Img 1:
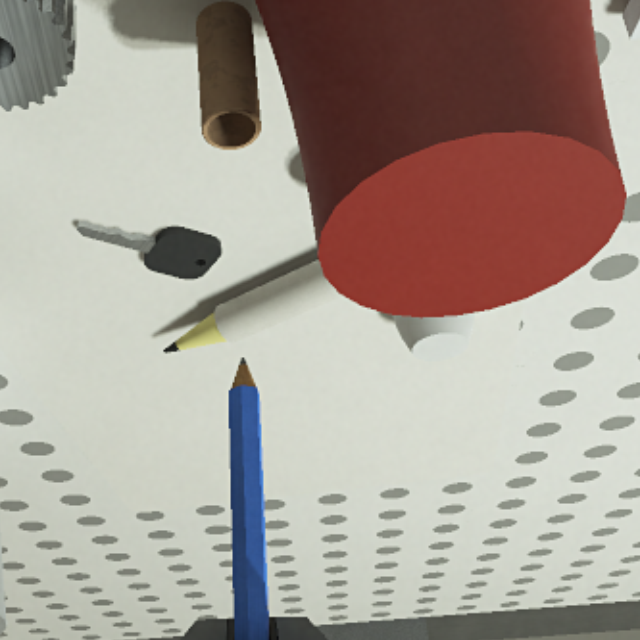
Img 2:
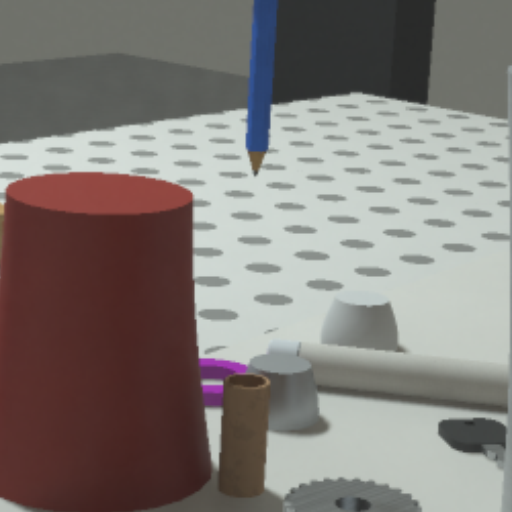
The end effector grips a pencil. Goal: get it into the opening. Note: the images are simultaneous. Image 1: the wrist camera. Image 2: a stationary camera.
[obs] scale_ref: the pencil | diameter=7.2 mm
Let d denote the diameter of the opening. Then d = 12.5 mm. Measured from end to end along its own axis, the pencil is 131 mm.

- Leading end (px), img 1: (242, 358)
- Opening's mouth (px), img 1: (231, 130)
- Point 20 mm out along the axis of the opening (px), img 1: (236, 193)
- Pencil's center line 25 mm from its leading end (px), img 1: (246, 461)
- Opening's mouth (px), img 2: (247, 380)
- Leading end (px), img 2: (255, 176)
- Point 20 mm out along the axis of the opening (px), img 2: (250, 321)
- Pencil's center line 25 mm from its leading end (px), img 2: (259, 97)
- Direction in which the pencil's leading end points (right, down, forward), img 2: [-0.05, 0.96, 0.27]
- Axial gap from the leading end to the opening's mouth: 68.0 mm
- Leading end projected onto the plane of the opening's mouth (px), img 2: (243, 383)
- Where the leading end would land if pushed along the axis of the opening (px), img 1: (226, 122)
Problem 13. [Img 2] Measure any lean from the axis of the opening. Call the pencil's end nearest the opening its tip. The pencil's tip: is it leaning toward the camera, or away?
away
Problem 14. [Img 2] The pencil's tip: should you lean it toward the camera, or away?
toward
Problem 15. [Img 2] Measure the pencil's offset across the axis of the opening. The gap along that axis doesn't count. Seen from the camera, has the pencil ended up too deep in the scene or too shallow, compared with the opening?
Too shallow
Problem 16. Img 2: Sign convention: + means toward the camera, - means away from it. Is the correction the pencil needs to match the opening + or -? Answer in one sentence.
The correction is -.
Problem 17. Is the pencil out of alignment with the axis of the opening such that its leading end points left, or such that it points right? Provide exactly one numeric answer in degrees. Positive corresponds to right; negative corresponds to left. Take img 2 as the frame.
0
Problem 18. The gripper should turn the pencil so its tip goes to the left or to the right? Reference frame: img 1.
So the tip goes to the left.
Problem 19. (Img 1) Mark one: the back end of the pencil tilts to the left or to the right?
left
